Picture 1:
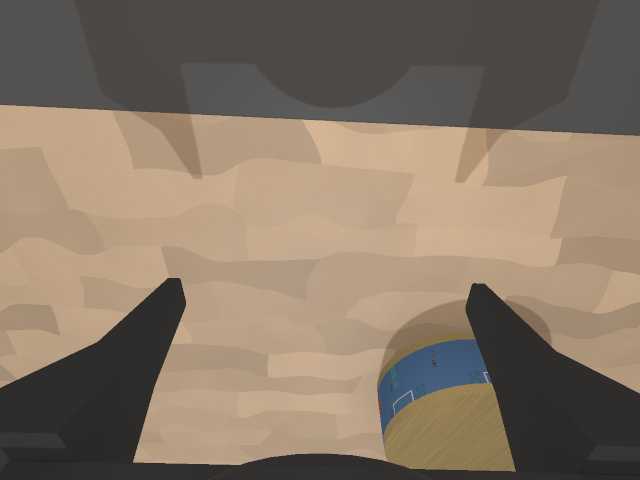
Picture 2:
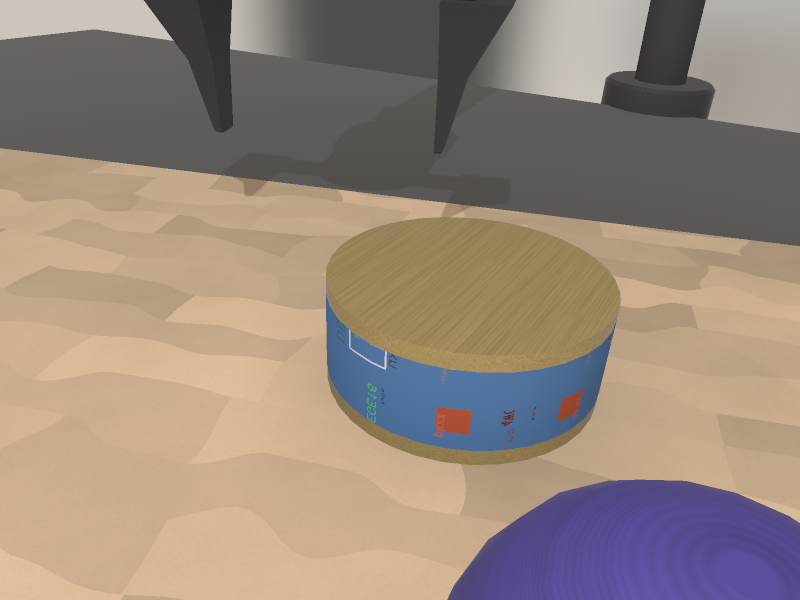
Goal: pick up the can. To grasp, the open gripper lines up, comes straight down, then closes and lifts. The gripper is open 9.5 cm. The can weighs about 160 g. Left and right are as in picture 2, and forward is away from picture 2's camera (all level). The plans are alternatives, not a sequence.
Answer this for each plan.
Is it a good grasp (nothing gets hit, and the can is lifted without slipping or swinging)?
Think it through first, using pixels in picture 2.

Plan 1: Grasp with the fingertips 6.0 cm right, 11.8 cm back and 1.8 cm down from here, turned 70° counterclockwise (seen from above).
Open fingertips: [413, 402] and [548, 261]
Their height above the table: 2.2 cm
Way in: clear.
The fingers overlap it by 1.3 cm from their tips.
Width at the pads: 8.4 cm
Once gripped, the pads press on it about 5° from head-on.
Weight: about 160 g
Center of mass: [465, 323], 0.9 cm horizontally from the middle of where it's gripped
The pads can hold that.
Answer: Yes

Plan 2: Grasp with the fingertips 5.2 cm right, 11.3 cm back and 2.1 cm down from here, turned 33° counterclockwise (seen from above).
Open fingertips: [314, 343] and [592, 293]
Their height above the table: 2.0 cm
Way in: clear.
The fingers overlap it by 1.5 cm from their tips.
Width at the pads: 8.4 cm
Once gripped, the pads press on it head-on.
Weight: about 160 g
Center of mass: [465, 323], 0.2 cm horizontally from the middle of where it's gripped
The pads can hold that.
Answer: Yes
